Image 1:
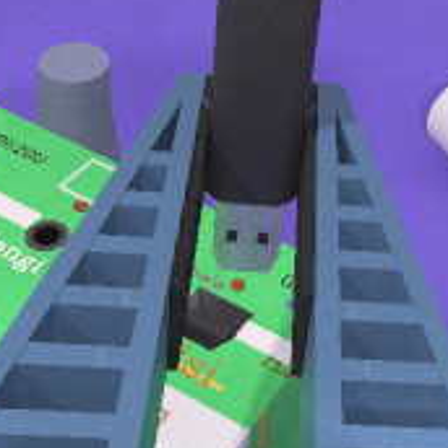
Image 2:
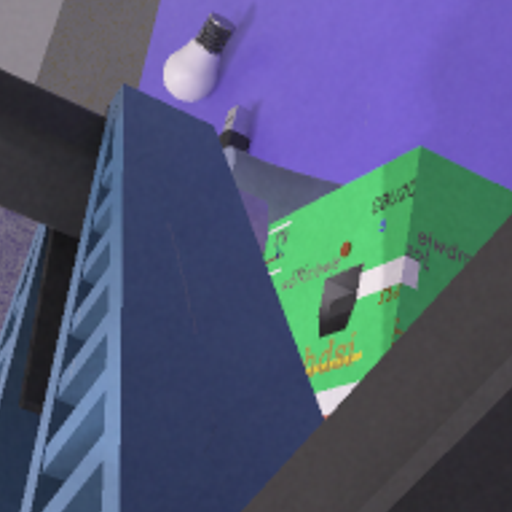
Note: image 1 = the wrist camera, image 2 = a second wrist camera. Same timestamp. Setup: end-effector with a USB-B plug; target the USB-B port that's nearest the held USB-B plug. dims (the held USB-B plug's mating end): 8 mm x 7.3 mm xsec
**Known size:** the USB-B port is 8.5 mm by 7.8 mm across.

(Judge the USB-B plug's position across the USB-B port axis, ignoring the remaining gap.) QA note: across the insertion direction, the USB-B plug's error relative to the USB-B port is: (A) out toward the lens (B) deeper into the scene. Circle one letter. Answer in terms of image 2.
A
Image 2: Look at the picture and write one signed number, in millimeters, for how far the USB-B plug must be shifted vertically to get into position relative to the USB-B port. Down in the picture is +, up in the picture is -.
+1.7 mm
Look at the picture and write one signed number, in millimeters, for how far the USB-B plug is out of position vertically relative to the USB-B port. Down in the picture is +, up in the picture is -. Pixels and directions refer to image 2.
-1.7 mm
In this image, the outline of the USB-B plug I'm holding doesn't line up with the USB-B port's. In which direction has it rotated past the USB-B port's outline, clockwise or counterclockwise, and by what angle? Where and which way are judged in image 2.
Counterclockwise, 29°.
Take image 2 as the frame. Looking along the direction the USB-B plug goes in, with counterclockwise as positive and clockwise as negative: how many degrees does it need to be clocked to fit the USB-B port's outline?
-29°
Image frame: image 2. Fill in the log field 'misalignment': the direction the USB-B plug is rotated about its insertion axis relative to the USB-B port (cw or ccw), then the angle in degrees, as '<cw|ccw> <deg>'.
ccw 29
